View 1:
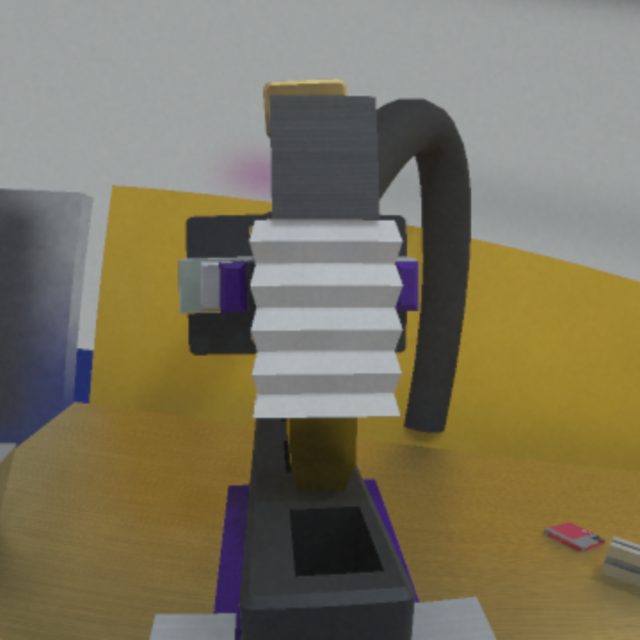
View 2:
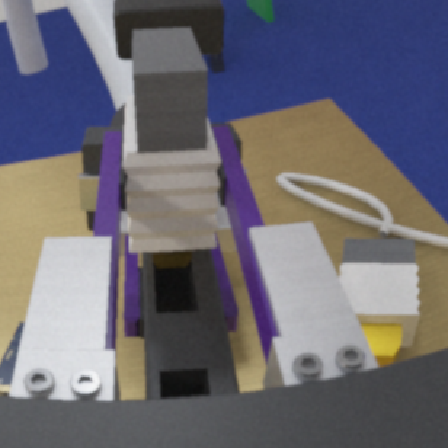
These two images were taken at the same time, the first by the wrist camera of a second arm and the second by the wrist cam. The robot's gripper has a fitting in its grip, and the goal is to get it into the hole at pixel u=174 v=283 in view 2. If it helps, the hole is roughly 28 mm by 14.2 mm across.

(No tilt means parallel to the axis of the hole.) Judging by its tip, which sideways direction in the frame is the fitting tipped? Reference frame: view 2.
Right

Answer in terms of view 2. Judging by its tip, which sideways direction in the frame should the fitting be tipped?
Left

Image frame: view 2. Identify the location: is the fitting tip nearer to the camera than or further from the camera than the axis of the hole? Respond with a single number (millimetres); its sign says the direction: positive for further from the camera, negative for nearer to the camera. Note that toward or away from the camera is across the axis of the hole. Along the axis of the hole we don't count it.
18

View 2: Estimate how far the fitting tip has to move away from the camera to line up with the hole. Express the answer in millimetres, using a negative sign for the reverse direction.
-18

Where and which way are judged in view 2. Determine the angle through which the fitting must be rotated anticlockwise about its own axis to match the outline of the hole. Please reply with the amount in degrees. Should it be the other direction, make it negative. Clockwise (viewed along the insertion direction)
0
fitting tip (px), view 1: (318, 475)
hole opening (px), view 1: (311, 454)
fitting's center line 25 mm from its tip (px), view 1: (318, 369)
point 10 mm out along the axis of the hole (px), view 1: (310, 417)
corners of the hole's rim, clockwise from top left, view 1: (283, 441), (332, 438), (344, 469), (285, 472)
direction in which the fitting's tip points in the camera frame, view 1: [0.02, 0.98, 0.21]
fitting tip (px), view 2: (169, 249)
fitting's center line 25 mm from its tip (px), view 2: (169, 196)
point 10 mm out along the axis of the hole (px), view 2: (175, 263)
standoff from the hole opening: 0 mm
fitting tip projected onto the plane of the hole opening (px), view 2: (169, 249)
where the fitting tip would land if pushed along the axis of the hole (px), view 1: (318, 476)
